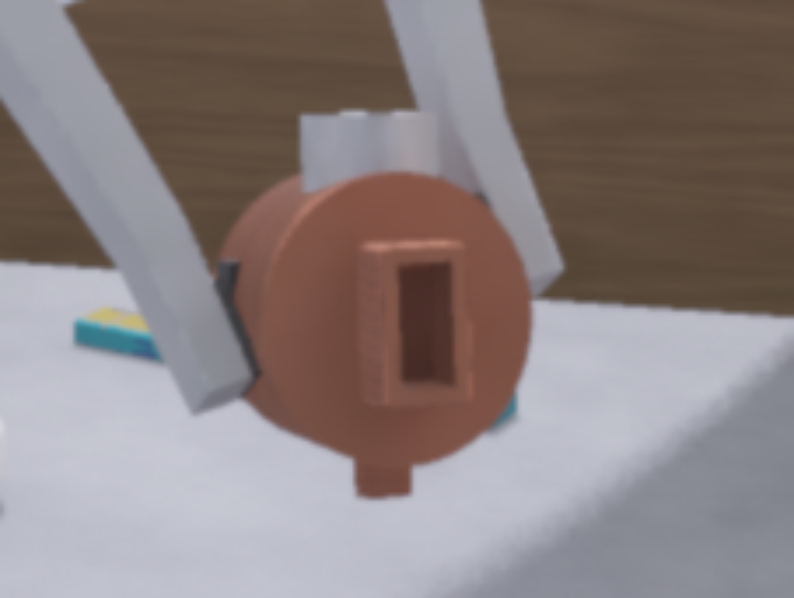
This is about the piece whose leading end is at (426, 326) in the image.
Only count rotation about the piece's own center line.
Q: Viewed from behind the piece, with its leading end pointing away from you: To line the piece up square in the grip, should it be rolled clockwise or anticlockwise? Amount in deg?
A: Clockwise, 14°

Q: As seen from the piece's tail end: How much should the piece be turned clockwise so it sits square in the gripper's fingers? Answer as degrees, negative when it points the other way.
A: 14

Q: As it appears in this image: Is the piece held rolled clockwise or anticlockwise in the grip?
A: Clockwise
